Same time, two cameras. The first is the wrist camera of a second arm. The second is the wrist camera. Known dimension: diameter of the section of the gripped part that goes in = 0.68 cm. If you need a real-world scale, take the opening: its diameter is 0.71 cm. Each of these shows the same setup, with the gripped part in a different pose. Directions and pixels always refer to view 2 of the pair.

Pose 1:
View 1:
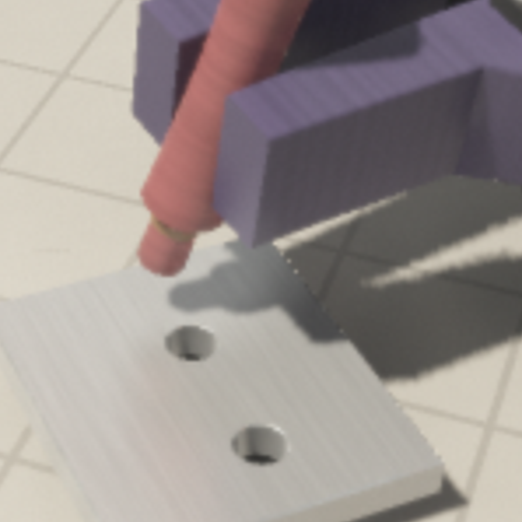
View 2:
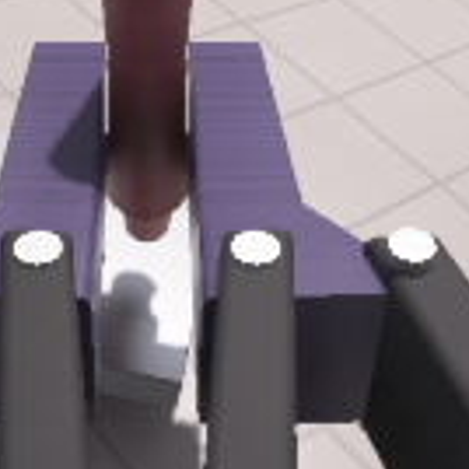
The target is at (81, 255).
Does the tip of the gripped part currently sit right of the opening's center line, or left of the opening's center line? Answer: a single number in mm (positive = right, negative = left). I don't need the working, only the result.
8.6
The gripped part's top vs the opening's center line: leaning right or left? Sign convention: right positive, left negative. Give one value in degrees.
-7
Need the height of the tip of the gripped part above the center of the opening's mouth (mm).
8.1

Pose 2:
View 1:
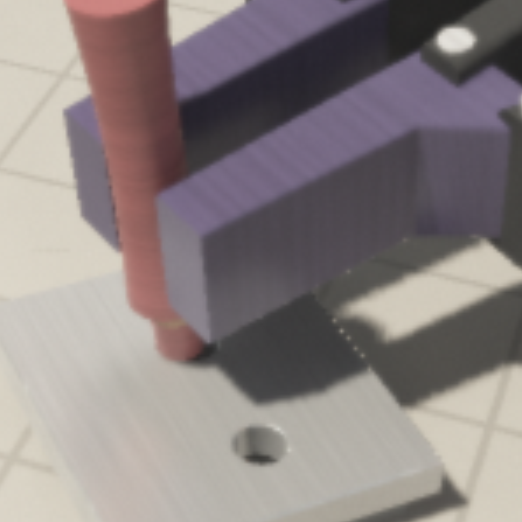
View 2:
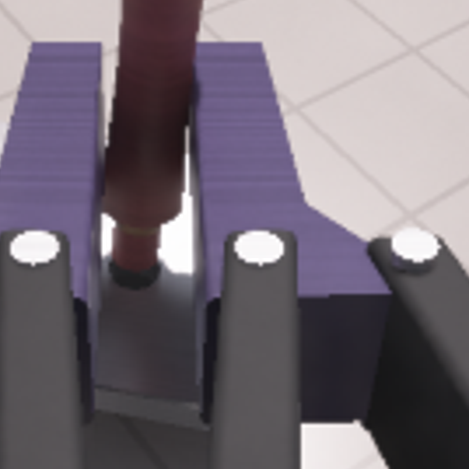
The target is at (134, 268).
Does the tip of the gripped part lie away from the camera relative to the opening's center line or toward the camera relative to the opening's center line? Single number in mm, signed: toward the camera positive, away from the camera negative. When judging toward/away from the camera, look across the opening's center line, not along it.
-1.9
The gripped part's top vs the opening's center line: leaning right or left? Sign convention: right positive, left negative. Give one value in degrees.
2
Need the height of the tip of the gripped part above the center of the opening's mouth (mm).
0.7

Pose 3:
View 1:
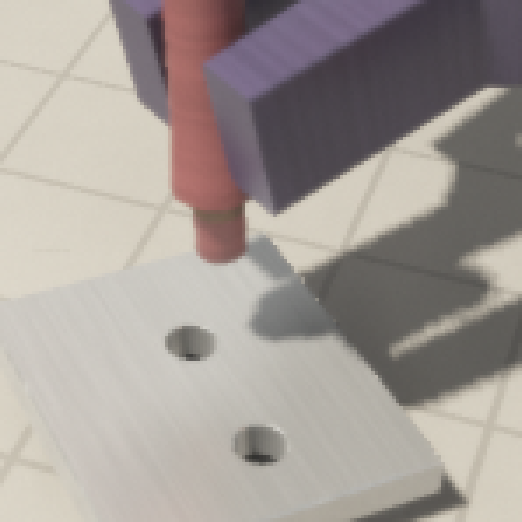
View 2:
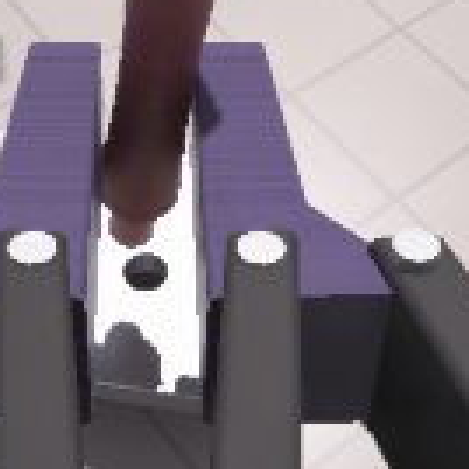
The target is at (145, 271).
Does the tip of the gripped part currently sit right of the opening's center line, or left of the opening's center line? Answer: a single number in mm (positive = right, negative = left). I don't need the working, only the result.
-2.0
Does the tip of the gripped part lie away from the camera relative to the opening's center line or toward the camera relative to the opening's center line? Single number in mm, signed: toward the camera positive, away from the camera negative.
2.7
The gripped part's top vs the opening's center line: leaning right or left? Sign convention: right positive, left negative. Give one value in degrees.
6
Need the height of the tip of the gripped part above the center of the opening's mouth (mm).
16.2

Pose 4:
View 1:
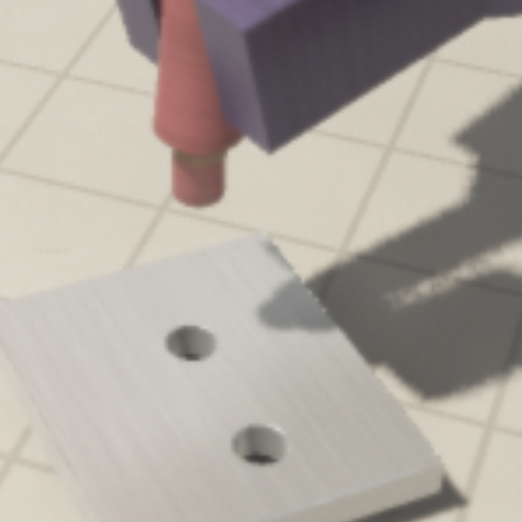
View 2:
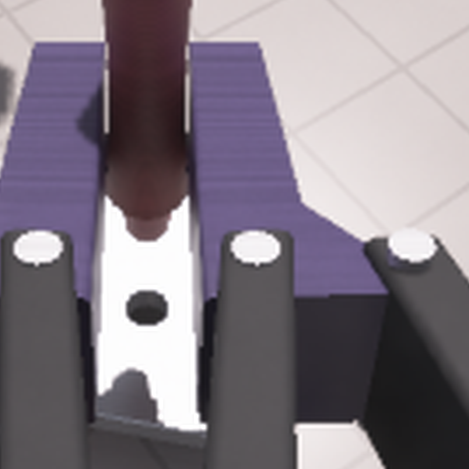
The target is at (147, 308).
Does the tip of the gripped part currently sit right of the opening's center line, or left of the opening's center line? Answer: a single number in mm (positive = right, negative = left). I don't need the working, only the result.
0.0
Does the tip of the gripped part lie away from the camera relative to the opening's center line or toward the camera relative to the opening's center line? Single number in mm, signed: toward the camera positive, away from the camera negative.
0.0
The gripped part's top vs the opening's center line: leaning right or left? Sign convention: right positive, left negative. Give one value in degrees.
0
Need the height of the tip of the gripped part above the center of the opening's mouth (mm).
25.3
